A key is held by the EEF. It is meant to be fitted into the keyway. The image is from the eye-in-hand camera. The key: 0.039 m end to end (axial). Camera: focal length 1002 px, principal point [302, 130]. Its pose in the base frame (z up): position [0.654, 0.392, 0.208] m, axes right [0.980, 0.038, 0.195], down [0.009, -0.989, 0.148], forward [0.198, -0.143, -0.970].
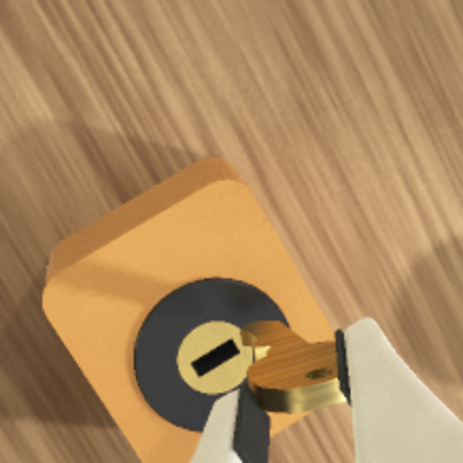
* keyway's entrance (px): [215, 357]
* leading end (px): [252, 329]
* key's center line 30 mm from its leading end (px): [308, 375]
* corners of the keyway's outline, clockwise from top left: [189, 363], [231, 337], [240, 352], [199, 377]
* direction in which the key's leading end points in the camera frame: [-0.34, -0.05, 0.94]
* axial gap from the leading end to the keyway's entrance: 7.0 mm
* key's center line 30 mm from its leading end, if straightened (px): [281, 395]
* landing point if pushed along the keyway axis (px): [247, 317]

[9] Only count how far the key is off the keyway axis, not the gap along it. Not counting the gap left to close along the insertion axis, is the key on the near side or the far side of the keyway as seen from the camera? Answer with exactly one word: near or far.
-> near

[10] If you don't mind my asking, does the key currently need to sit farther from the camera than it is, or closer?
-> farther

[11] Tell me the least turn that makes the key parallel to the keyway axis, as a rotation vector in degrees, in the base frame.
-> [6, -8, 0]

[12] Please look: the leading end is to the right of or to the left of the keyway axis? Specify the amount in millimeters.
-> right, 8.3 mm

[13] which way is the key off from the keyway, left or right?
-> right

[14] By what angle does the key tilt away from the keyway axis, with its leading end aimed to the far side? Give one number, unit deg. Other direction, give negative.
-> 2

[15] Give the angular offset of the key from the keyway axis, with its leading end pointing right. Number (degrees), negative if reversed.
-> -10

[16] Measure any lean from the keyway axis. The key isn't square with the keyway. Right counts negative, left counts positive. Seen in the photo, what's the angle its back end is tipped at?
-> -10°

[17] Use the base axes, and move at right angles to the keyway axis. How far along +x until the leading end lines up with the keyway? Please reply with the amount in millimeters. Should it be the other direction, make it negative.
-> -5.9

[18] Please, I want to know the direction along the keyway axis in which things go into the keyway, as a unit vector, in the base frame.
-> [0.00, 0.00, -1.00]

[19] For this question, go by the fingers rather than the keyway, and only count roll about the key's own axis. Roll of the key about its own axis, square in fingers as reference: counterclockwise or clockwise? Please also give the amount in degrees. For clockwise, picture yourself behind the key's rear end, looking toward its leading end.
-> clockwise, 23°

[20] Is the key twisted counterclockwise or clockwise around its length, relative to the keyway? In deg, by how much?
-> clockwise, 20°

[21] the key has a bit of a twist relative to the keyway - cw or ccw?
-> cw
